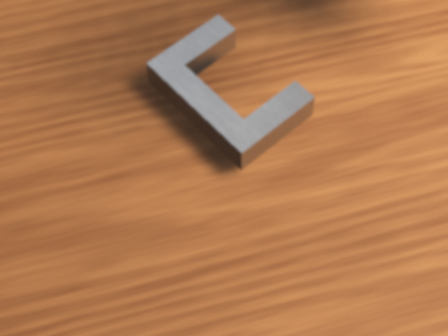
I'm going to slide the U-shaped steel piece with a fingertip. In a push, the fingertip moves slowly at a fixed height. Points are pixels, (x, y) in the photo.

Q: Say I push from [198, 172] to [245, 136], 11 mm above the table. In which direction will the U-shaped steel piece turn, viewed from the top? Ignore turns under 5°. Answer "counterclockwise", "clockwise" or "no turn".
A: counterclockwise

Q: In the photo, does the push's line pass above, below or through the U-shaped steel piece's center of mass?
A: Below it

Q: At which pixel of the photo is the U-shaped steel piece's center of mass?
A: [221, 94]
